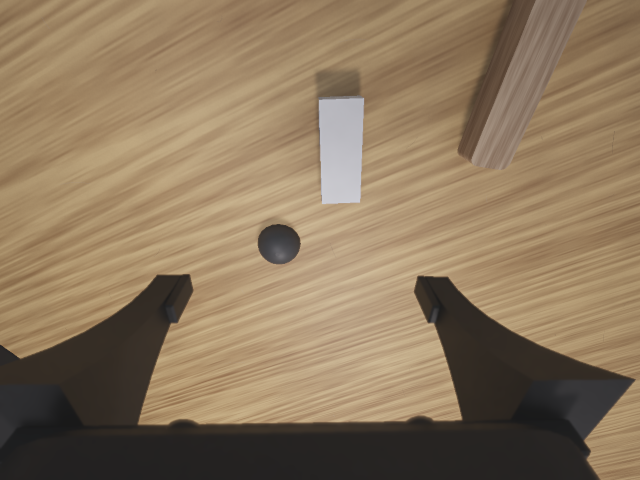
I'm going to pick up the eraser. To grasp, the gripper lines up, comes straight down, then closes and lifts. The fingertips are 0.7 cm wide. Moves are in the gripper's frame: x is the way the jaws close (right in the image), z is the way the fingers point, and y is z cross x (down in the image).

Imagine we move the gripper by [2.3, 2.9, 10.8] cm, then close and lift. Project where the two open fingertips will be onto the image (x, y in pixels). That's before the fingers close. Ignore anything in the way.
[288, 214] and [391, 216]

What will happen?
The fingers miss it, and close on air.

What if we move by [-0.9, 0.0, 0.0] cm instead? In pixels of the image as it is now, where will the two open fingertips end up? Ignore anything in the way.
[162, 281] and [387, 283]

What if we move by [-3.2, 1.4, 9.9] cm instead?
[194, 196] and [309, 198]

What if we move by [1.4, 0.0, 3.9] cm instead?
[256, 223] and [420, 226]

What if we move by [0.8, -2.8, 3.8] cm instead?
[233, 156] and [419, 160]
